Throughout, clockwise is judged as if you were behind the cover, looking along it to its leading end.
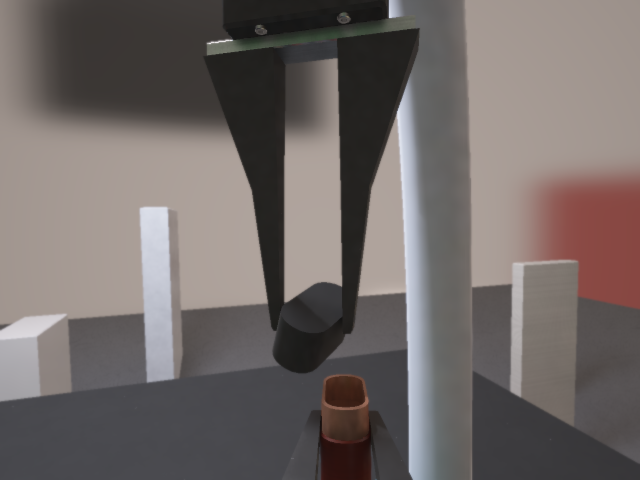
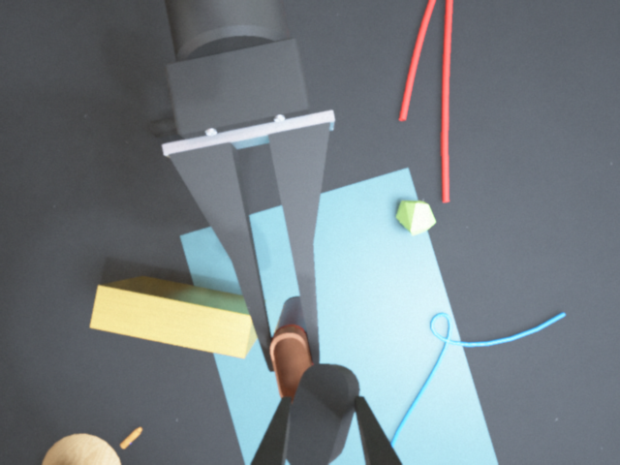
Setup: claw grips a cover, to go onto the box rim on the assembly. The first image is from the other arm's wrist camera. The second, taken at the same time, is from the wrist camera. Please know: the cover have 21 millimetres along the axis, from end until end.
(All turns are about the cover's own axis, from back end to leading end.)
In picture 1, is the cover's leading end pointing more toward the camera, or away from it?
away
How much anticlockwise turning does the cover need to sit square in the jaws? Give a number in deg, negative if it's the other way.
21
